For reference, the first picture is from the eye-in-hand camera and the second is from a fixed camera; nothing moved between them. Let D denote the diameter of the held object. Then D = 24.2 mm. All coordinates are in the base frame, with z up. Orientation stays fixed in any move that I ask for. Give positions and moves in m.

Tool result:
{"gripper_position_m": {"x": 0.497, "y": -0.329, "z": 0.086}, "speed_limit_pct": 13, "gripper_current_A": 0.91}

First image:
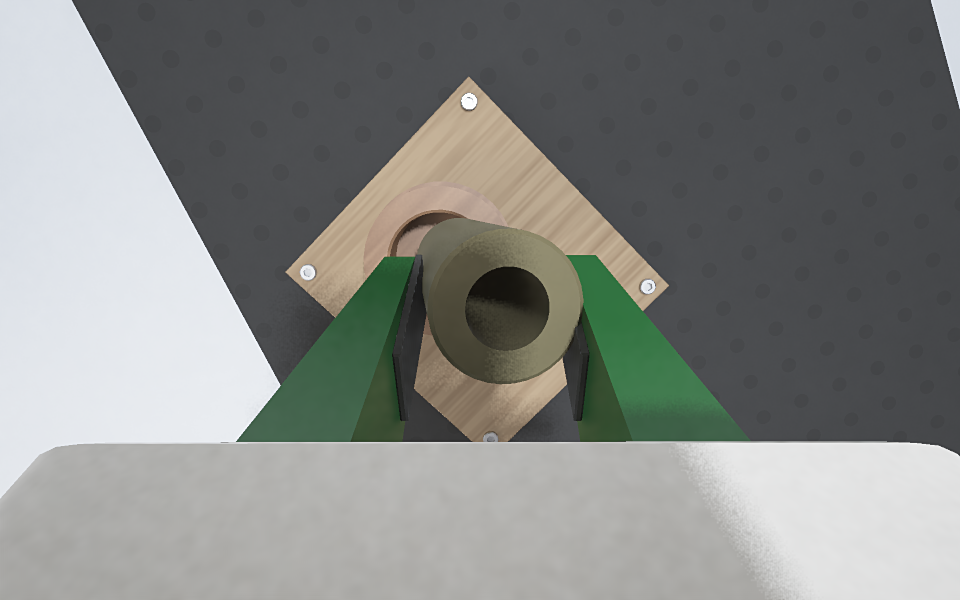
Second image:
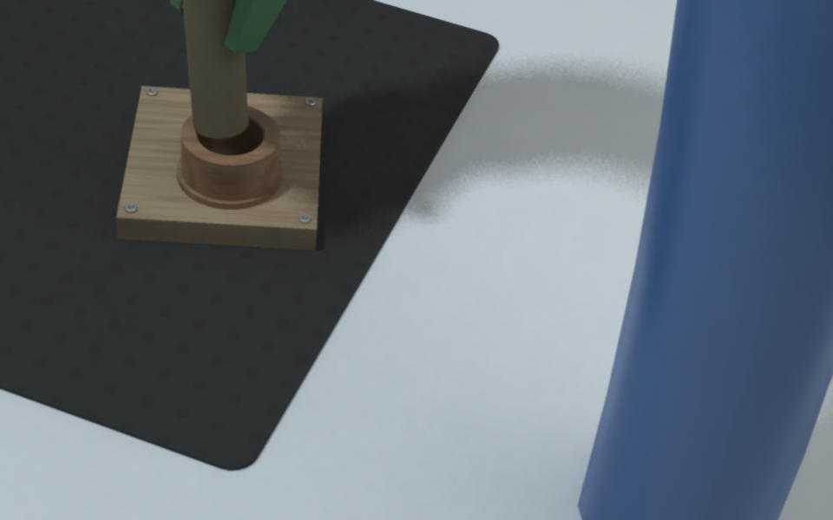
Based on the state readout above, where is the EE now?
{"x": 0.497, "y": -0.329, "z": 0.086}
